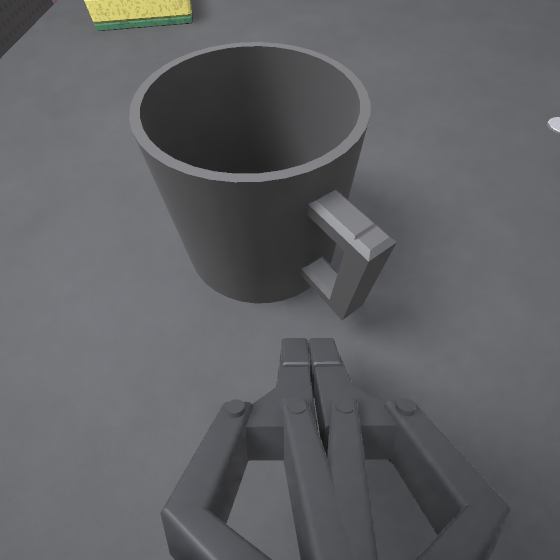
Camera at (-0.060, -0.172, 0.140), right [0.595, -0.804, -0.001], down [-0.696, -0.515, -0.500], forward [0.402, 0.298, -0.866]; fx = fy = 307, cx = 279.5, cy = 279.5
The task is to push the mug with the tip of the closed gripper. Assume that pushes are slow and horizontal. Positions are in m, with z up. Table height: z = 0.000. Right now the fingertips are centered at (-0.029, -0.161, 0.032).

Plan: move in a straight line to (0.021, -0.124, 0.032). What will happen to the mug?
It slides, and turns counterclockwise by about 10° (seen from above).

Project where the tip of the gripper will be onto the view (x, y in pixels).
(301, 221)

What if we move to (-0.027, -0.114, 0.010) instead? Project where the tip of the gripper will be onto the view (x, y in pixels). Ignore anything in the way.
(222, 306)
